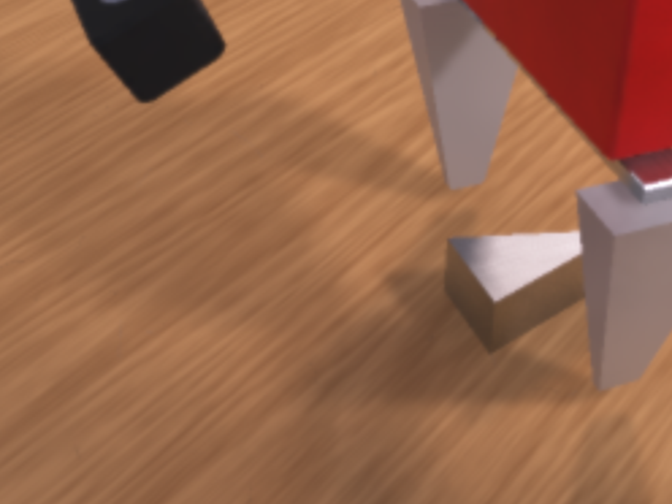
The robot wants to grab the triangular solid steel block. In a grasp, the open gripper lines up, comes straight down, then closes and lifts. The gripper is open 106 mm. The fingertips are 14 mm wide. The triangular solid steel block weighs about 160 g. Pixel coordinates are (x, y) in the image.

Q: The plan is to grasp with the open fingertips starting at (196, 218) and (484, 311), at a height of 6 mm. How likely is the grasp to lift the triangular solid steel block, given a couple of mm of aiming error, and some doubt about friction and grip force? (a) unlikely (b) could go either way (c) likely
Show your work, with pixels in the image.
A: Way in: a finger hits the triangular solid steel block at (500, 265).
Answer: a
